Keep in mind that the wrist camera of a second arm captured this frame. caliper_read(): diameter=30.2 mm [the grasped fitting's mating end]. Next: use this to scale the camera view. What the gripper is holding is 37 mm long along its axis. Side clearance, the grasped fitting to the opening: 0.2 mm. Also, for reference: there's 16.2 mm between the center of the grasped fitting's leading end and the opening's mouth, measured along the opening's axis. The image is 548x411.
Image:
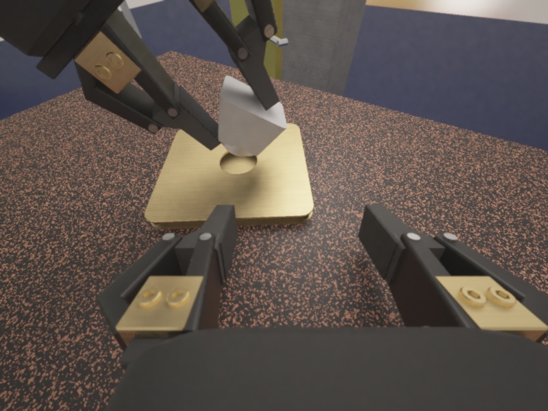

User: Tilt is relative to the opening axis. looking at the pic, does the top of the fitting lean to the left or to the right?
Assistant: right
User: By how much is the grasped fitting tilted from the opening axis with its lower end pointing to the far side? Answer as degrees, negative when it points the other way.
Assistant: -1
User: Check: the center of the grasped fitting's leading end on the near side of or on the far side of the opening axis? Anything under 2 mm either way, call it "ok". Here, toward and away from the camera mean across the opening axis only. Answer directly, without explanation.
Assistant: near side
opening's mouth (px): (238, 160)
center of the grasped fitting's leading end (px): (235, 147)
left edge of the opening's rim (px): (219, 163)
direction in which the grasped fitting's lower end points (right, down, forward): [-0.45, 0.63, 0.63]
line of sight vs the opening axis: 49°
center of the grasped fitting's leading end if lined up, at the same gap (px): (234, 143)
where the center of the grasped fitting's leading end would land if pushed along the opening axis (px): (239, 164)
